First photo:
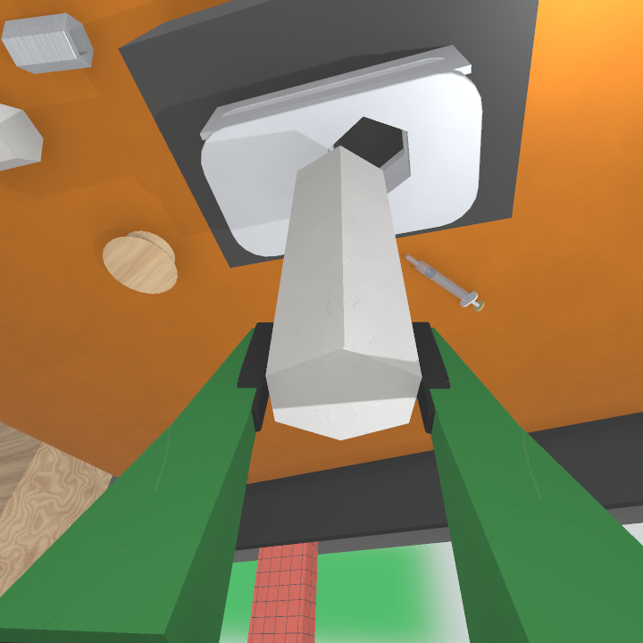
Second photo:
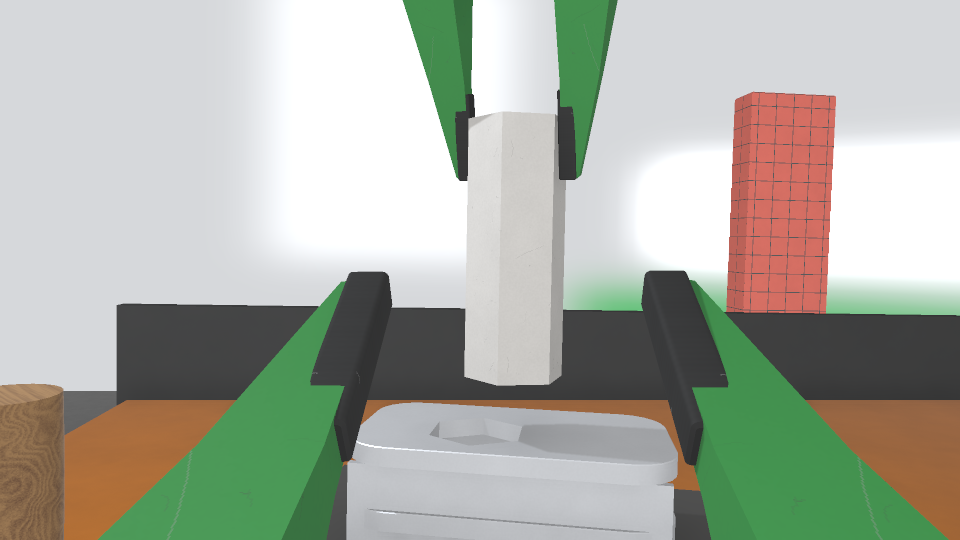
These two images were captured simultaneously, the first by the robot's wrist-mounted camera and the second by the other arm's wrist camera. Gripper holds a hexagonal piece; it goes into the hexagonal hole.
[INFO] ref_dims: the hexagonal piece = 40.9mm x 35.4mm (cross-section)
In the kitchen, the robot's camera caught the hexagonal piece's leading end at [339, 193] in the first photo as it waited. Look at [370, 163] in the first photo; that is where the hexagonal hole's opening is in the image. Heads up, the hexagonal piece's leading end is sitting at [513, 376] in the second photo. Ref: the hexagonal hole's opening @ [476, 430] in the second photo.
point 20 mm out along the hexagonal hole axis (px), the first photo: [372, 183]
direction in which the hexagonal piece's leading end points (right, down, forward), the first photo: [0.03, -0.72, 0.69]
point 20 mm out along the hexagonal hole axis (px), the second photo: [478, 383]
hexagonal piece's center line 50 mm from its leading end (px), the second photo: [515, 254]
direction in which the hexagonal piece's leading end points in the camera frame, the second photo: [-0.02, 1.00, 0.04]
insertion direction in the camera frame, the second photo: [-0.02, 1.00, 0.04]
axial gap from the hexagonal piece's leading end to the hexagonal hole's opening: 23.7 mm
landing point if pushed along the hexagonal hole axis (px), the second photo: [511, 433]
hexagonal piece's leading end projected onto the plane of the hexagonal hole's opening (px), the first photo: [339, 169]

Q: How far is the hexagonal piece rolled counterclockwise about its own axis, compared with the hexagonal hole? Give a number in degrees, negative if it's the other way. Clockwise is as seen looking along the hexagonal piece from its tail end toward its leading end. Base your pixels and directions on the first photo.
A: -12

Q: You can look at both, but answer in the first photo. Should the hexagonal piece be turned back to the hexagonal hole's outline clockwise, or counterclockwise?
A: counterclockwise

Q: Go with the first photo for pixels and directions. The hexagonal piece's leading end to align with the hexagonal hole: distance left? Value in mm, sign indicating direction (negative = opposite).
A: -14.6

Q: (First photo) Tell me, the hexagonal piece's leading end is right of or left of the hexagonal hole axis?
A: left

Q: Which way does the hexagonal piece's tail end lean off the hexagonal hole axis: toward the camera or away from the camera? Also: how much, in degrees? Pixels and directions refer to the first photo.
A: 0°

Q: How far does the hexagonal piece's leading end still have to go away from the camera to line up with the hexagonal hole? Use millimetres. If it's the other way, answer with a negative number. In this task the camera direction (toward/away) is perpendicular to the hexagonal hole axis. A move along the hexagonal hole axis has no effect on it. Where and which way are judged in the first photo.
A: -1.5

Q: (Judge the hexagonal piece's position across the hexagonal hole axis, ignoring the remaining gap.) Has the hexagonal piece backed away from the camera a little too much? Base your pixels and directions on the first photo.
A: Yes
